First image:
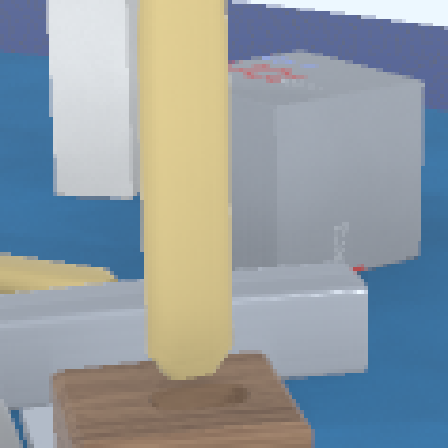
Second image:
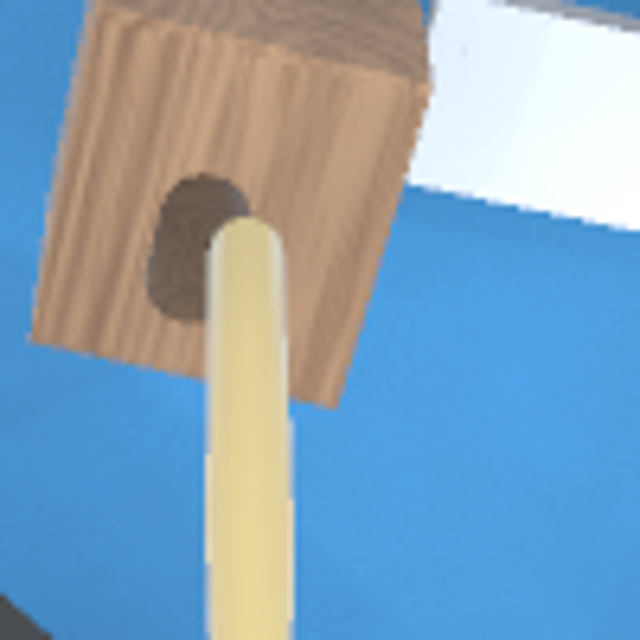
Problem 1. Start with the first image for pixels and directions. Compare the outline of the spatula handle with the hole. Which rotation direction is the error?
Counterclockwise
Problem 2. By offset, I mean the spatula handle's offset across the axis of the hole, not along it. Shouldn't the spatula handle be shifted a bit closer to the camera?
Yes
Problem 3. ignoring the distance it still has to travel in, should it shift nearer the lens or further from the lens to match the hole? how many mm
nearer the lens, 4.8 mm
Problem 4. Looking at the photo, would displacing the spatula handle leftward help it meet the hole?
No
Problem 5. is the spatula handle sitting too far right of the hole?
no
